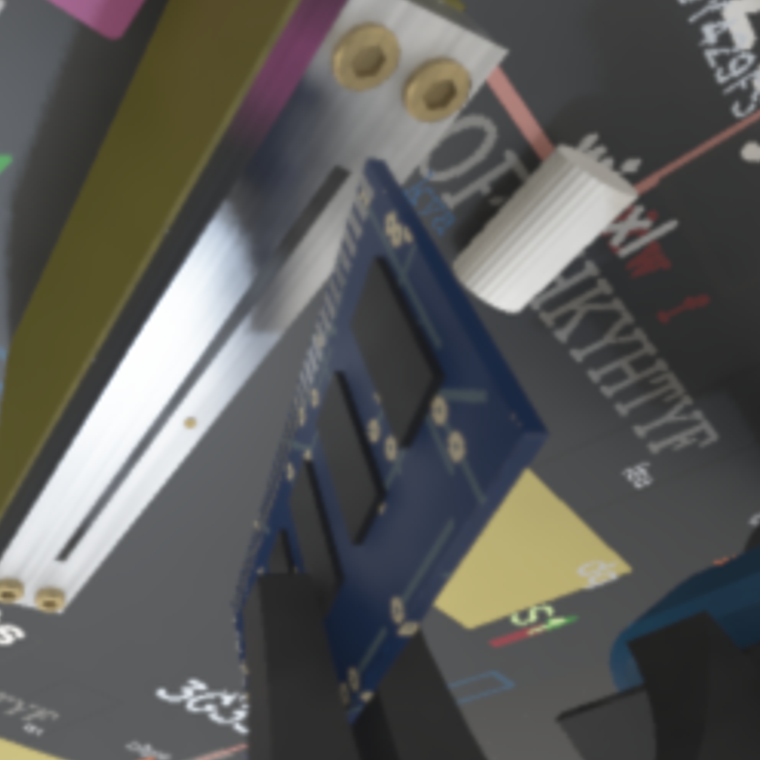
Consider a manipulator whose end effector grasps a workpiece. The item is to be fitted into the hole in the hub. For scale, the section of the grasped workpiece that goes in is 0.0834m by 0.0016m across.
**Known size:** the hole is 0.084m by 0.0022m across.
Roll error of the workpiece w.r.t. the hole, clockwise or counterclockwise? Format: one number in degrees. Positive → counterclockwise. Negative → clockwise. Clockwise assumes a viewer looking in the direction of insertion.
+22
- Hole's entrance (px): [165, 414]
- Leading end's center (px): [284, 445]
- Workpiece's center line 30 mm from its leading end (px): [341, 676]
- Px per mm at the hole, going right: 7.1
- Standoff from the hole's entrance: 7.5 mm
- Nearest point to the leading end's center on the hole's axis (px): [169, 456]
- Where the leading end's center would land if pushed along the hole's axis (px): [274, 403]
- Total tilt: 0°
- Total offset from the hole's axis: 15.2 mm
